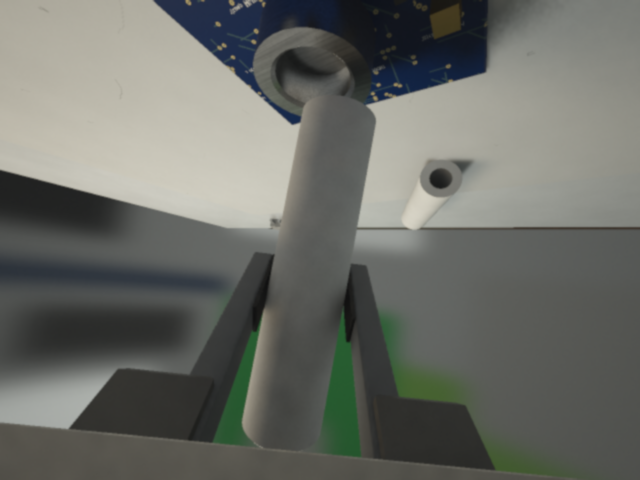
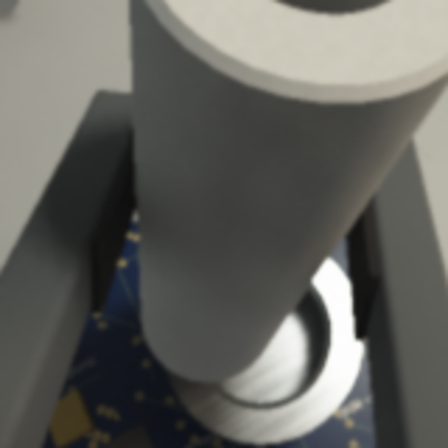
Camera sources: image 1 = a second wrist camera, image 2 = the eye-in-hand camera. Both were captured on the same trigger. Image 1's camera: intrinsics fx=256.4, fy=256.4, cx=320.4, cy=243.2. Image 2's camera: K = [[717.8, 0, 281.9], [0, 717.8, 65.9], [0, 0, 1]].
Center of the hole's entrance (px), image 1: (312, 83)
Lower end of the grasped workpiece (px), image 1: (339, 119)
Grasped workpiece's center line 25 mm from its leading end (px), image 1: (325, 191)
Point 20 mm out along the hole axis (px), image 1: (305, 139)
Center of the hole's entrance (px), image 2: (262, 330)
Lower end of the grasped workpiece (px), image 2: (210, 309)
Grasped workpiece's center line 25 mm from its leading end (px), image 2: (222, 269)
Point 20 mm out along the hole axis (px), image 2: (269, 312)
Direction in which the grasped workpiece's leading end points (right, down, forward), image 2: [-0.15, 0.53, 0.84]
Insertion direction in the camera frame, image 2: [-0.09, 0.48, 0.88]
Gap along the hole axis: 10.6 mm
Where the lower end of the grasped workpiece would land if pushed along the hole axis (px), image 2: (210, 318)
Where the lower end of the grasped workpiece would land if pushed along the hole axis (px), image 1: (342, 90)
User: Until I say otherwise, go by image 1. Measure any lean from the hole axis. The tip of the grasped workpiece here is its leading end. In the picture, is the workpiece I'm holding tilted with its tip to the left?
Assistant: No
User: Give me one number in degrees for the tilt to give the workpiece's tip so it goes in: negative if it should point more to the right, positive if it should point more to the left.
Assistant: +4°
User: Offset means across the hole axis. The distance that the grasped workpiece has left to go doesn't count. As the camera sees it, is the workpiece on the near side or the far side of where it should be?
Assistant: the far side
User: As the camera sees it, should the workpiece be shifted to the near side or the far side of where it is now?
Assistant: the near side
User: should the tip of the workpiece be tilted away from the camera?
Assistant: yes
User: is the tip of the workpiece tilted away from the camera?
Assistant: no
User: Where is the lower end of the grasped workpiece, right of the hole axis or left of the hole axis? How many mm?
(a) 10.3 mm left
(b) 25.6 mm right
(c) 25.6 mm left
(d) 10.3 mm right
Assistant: d
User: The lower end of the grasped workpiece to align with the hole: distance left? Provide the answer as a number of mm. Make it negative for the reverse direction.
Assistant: 10.3
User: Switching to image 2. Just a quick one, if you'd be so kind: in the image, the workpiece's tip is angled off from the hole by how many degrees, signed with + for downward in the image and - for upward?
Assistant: +4°
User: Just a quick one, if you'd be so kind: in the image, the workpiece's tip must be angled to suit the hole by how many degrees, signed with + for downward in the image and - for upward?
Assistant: -4°
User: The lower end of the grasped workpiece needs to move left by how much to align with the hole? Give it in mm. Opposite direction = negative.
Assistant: -10.2
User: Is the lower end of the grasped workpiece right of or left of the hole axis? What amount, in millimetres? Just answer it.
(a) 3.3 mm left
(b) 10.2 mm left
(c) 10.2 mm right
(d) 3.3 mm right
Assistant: b
